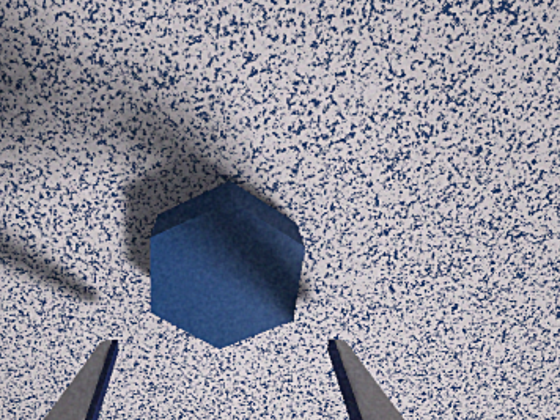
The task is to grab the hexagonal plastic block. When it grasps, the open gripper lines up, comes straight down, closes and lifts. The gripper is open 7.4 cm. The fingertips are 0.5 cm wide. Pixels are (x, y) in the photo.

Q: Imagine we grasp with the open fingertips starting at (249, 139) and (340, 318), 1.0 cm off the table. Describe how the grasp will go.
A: A finger catches its edge, and pushes it aside.
